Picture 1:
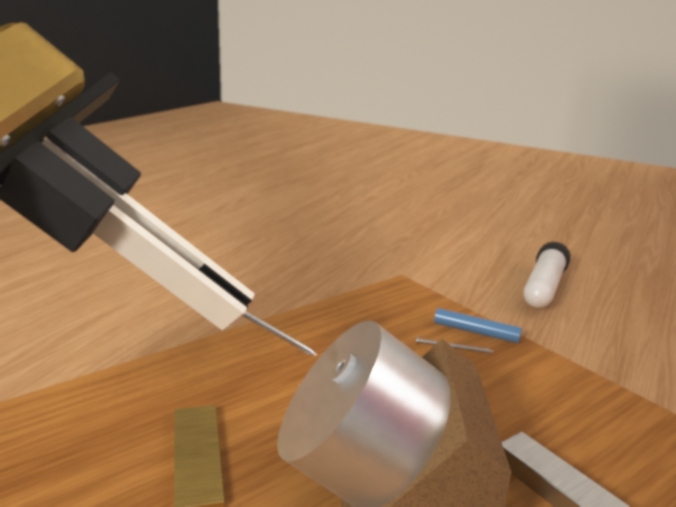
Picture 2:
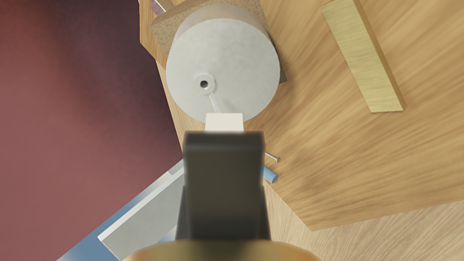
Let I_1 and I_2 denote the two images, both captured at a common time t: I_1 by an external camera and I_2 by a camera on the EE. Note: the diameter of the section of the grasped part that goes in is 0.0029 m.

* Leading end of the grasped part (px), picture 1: [316, 355]
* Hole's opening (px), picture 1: [340, 365]
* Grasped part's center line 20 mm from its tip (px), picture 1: [279, 334]
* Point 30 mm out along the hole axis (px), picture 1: [289, 328]
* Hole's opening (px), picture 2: [204, 84]
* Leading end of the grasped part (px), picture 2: [210, 92]
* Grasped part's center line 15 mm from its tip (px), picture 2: [214, 102]
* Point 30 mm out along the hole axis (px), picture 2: [203, 104]
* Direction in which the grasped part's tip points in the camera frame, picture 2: [-0.21, -0.51, 0.84]
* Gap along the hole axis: 1.1 cm
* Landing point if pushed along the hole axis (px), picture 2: [210, 84]
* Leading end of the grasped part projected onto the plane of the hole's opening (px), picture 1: [335, 368]
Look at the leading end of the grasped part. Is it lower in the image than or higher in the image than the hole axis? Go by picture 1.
Lower
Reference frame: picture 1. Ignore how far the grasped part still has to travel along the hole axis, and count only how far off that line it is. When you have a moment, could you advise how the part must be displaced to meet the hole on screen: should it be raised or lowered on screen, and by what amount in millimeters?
Raised, 3 mm
